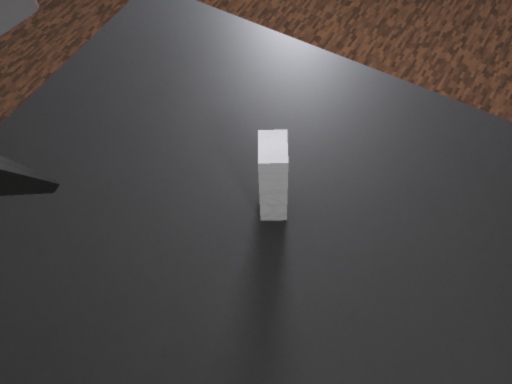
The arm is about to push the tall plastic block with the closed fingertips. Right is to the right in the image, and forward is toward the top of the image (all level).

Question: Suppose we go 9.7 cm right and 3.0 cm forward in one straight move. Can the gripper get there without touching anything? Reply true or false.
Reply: true
